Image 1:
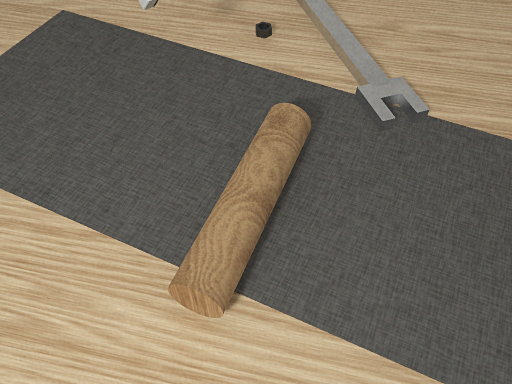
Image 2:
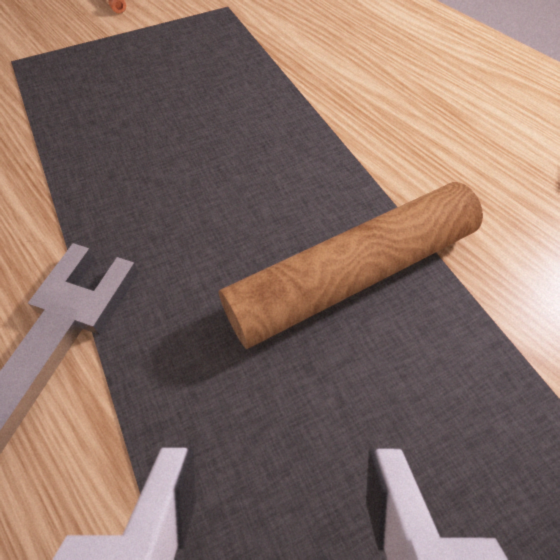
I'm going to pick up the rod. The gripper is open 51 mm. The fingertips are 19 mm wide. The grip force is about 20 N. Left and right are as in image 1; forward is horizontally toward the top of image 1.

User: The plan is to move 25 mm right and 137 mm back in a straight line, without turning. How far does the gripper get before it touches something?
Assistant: All the way
